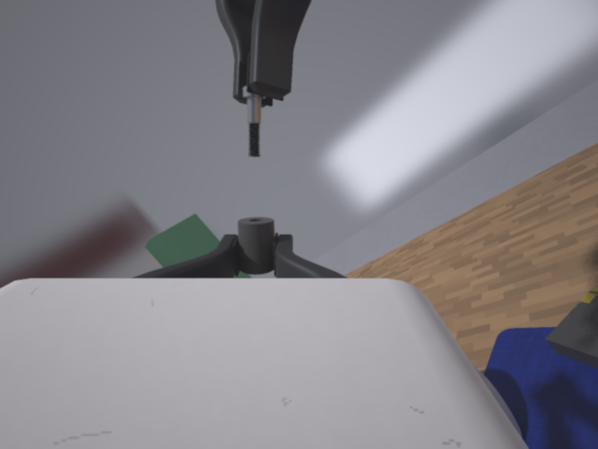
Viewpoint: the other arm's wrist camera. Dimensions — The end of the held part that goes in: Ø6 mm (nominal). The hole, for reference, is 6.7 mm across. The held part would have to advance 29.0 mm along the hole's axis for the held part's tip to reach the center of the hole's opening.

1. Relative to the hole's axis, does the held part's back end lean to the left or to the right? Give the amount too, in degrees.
1.7° right

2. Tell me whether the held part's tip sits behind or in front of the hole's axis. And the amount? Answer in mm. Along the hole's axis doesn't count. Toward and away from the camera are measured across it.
Hard to tell from this view: somewhere between 8.0 mm in front and 3.0 mm behind. A closer look or another angle would help.
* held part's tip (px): (254, 156)
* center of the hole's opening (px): (256, 220)
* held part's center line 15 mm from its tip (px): (254, 120)
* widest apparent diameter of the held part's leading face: 13 px
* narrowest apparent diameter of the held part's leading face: 1 px
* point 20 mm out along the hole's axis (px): (254, 177)
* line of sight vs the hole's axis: 79.3°
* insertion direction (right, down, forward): [0.00, 0.98, 0.21]
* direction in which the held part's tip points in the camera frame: [-0.04, 0.96, 0.28]
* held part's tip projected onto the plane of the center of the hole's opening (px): (256, 220)
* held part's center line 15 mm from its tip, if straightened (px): (253, 120)
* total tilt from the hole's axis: 5.1°
